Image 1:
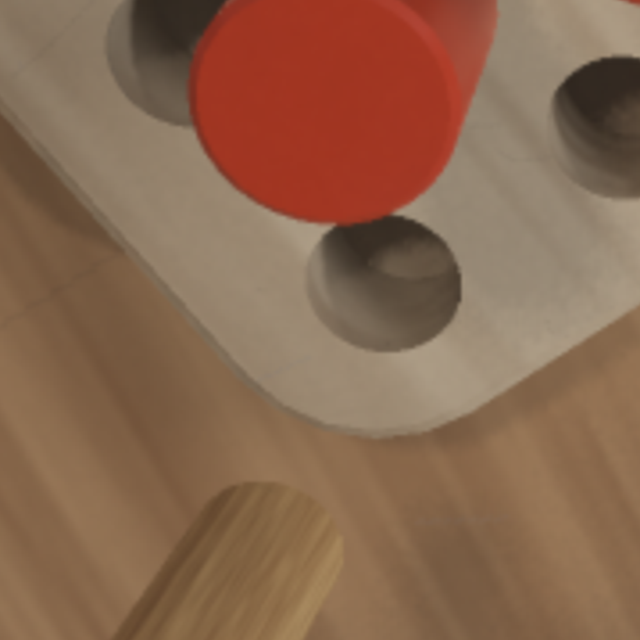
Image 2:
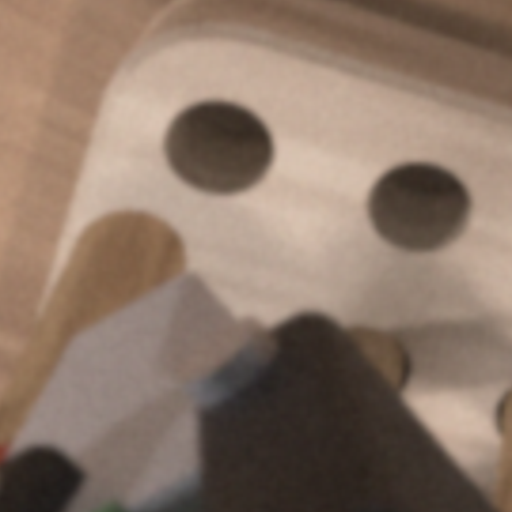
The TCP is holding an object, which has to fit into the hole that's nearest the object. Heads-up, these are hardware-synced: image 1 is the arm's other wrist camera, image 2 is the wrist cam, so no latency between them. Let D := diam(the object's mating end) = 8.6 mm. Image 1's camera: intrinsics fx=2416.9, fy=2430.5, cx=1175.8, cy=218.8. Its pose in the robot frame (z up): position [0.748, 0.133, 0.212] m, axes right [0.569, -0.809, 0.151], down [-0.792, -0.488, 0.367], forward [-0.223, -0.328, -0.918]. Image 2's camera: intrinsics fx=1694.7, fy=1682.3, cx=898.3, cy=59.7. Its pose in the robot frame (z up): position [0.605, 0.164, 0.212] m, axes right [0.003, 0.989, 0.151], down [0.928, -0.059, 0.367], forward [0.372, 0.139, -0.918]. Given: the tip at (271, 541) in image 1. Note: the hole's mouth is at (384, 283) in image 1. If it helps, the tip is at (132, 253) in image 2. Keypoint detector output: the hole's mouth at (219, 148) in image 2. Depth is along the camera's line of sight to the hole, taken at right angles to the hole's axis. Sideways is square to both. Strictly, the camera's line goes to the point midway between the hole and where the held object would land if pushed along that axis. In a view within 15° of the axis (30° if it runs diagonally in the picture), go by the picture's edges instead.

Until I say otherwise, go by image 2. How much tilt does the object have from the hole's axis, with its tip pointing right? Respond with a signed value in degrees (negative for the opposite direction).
-3
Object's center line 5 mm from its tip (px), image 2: (121, 280)

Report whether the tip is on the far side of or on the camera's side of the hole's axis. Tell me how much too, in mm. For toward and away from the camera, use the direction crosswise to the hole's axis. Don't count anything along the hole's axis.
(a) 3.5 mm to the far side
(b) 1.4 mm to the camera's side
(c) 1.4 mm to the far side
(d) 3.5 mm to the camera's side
d

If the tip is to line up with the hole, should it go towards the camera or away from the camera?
Away
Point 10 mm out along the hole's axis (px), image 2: (196, 192)
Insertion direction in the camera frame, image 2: [-0.15, -0.37, 0.92]

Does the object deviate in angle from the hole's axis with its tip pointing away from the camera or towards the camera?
Away
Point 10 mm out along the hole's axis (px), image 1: (361, 343)
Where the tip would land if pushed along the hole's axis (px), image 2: (213, 110)
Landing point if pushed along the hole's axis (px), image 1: (354, 330)

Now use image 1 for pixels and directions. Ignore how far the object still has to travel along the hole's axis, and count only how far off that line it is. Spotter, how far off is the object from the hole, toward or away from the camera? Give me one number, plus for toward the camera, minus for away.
-4.1 mm

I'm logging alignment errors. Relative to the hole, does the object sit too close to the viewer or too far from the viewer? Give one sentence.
It sits too far from the viewer.
